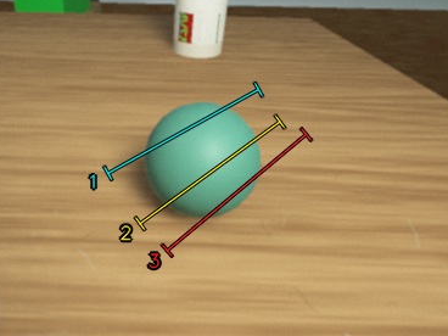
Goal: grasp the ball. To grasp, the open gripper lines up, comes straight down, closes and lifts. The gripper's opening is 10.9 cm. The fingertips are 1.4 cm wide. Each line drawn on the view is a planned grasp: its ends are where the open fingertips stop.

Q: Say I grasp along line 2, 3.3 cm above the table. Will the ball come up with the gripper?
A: Yes
